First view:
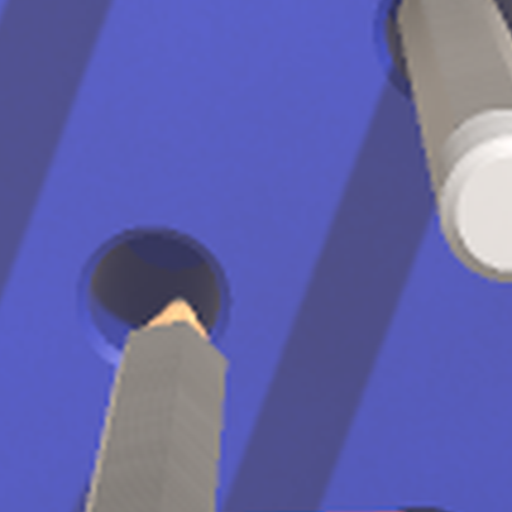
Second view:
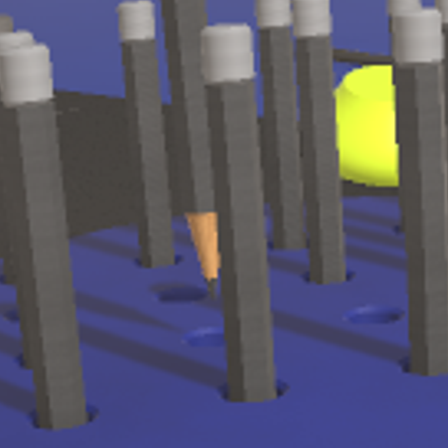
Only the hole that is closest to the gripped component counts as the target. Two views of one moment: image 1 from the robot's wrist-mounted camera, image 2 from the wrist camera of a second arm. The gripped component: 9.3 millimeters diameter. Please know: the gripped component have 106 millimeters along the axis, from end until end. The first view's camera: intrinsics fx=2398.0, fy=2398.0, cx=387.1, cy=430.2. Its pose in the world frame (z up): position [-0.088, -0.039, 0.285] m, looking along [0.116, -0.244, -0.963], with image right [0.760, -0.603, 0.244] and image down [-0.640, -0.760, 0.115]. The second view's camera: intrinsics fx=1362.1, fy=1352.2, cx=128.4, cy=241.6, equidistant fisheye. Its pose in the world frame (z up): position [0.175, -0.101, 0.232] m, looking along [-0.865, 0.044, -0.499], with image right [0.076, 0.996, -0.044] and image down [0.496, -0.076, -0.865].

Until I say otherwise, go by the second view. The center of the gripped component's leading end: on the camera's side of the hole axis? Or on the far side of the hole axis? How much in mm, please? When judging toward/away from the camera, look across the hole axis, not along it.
camera's side, 4.0 mm

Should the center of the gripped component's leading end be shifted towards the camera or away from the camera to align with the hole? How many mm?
away, 4.0 mm
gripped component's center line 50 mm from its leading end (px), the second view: (190,69)
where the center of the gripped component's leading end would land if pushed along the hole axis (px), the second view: (216,342)
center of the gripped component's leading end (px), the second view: (213,299)
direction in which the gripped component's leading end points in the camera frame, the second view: [0.11, 0.97, 0.23]
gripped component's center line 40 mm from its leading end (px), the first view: (157,457)
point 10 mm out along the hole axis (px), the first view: (146,332)

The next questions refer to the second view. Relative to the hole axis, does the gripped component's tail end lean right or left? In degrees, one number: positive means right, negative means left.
-1
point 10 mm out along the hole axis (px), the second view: (210,293)
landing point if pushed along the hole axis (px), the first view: (186,274)
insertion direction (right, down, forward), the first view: [-0.03, -0.32, 0.95]
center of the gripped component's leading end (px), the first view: (180,302)
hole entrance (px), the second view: (213,336)
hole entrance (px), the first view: (153,302)

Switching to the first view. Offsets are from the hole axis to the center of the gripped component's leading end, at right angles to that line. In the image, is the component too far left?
No

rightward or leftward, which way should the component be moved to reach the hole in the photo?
leftward
